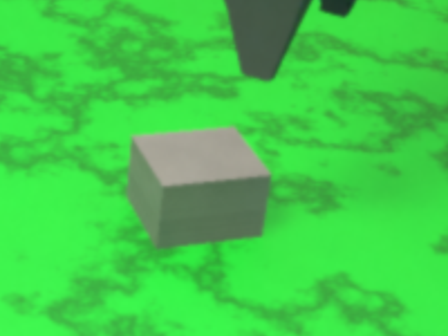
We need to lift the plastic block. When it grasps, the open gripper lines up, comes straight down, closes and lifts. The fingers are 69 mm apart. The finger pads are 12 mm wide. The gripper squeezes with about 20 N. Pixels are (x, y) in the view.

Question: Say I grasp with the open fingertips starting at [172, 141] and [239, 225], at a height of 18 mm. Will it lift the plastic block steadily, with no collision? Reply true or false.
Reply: true
